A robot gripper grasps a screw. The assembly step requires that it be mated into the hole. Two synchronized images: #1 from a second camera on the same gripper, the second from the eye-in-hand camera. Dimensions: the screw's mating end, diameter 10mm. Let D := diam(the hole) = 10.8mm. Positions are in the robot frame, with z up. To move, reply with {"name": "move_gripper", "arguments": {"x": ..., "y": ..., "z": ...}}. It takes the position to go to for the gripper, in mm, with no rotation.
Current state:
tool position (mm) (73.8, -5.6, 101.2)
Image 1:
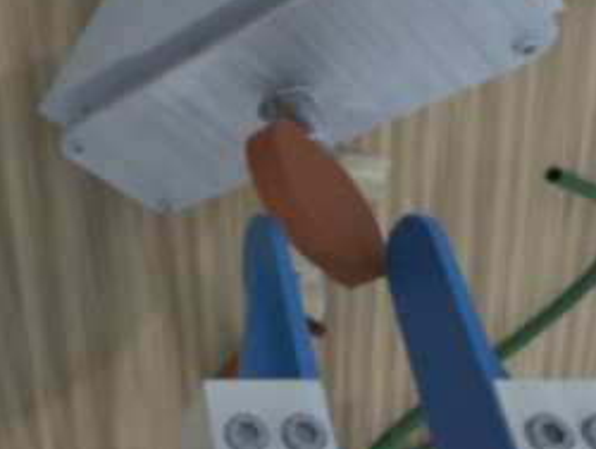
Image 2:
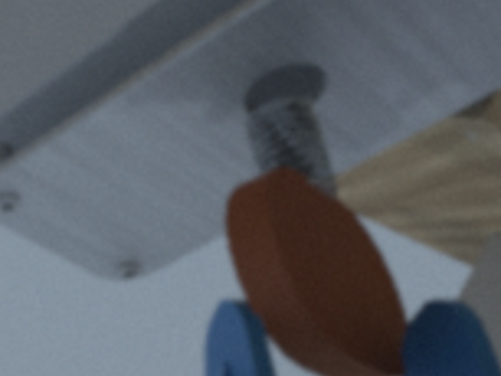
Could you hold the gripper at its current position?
{"name": "move_gripper", "arguments": {"x": 73.8, "y": -5.6, "z": 101.2}}
